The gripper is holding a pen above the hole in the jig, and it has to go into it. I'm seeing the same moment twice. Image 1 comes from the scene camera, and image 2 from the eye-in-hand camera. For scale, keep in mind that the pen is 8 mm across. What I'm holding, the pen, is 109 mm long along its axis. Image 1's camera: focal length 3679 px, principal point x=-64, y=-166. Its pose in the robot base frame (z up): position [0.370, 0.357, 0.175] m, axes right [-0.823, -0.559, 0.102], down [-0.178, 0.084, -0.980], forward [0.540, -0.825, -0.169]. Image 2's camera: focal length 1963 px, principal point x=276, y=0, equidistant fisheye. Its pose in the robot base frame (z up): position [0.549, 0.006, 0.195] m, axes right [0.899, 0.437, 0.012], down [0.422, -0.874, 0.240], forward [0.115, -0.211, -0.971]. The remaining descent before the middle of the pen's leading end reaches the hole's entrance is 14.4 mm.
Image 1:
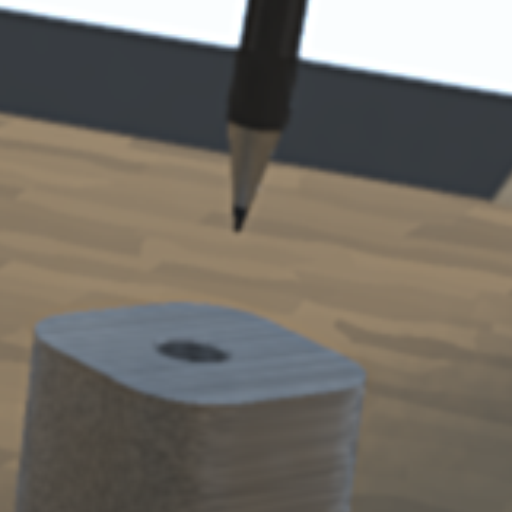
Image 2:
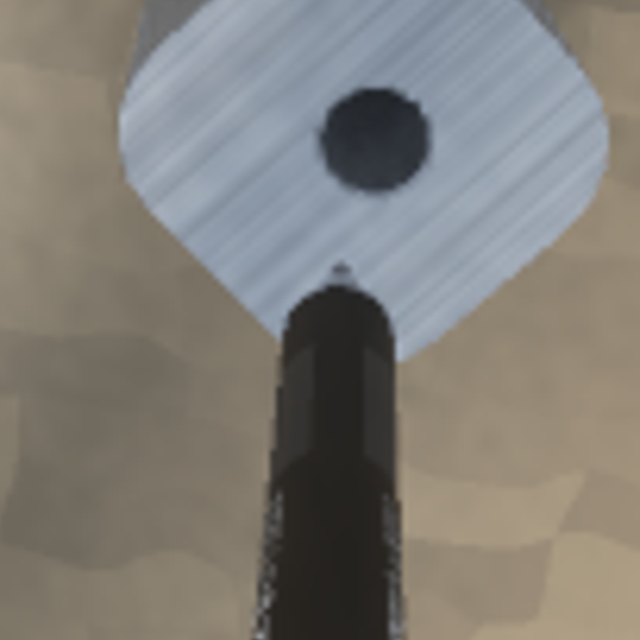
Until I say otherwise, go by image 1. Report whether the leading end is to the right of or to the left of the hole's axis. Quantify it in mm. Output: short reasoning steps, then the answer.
Leading end at x=236, y=231, hole at x=192, y=349
Gap along the axis ≈ 14.4 mm
Pushed straight in, it lands at x=223, y=341
Its miss has a component of 29.9 px right
Scale that way ≈ 7.97 px/mm
Offset = 29.9 / 7.97 = 3.8 mm
So: Right, 3.8 mm
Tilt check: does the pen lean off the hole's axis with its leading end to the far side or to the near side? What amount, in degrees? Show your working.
If it were straight, the pen would be seen about 75° from end-on
It's seen about 74° from end-on
Its back end leans 75 - 74 = 1° to the near side, so its leading end points to the far side
So: Far side, 1°
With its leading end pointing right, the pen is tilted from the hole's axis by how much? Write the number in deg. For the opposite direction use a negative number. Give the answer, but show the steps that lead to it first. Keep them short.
Leading end at x=236, y=231
20 mm back along its center line: x=263, y=80
If it were straight, that would be at x=255, y=78
The difference has a component of 8.5 px right
At about 8.03 px/mm, that's 8.5 / 8.03 = 1.1 mm
Its back end leans asin(1.1 / 20) = 3° that way, so its leading end points left
So: -3
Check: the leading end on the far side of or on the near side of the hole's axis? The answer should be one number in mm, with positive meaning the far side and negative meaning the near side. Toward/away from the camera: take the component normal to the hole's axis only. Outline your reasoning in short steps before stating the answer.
Image 1: leading end at x=236, y=231, hole at x=192, y=349
Image 2: leading end at x=340, y=266, hole at x=375, y=142
Let g be the gap along the axis, d the offset away from image 1's camera, and s the offset to the right in image 1
s ≈ 3.7 mm
In image 1 it looks 15.3 mm out along the axis: 0.96 g + 0.3 d = 15.3
In image 2 it looks 9.0 mm out along the axis: 0.32 g + 0.94 d - 0.15 s = 9.0
Solving: g = 14.3 mm, d = 5.3 mm
So: 5.3
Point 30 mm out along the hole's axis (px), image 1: x=220, y=118
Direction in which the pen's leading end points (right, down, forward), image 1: [-0.15, 0.97, 0.19]
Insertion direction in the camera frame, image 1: [-0.10, 0.98, 0.17]
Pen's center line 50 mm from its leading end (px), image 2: x=330, y=587
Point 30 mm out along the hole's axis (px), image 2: x=401, y=275
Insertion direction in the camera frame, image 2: [-0.01, -0.24, 0.97]
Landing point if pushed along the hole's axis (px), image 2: x=333, y=204
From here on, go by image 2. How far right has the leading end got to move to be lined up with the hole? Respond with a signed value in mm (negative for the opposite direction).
4.4
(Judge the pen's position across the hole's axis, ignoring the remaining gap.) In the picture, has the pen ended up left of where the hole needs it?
Yes
